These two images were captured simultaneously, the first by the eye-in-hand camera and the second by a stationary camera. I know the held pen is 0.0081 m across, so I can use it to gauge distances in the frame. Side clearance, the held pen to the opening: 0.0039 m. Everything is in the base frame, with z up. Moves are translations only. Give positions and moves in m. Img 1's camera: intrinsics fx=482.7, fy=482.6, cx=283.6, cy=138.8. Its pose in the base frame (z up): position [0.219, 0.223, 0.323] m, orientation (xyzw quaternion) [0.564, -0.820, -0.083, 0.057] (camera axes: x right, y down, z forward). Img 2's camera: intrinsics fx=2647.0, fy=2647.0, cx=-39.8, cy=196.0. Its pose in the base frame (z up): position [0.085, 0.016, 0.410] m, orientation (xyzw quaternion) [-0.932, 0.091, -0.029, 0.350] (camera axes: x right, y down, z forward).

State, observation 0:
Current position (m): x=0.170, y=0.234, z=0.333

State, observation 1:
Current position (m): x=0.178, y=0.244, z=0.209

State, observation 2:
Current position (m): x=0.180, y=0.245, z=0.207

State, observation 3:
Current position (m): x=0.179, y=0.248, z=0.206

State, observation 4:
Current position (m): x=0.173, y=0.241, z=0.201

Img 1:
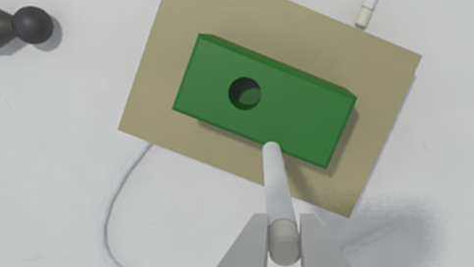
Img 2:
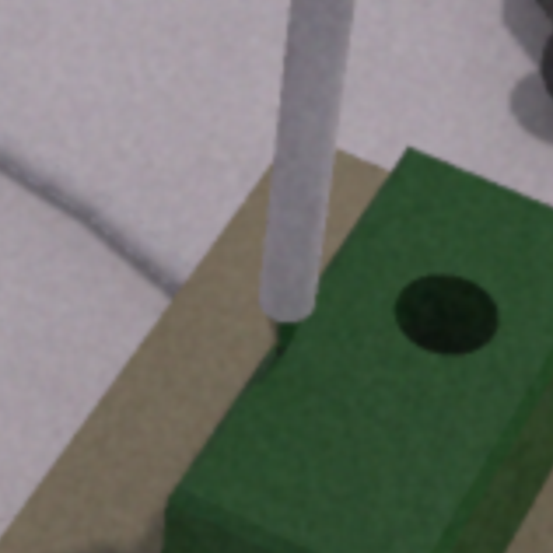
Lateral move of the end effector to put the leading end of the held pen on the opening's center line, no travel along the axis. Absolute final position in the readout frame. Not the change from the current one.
x=0.200, y=0.244, z=0.201
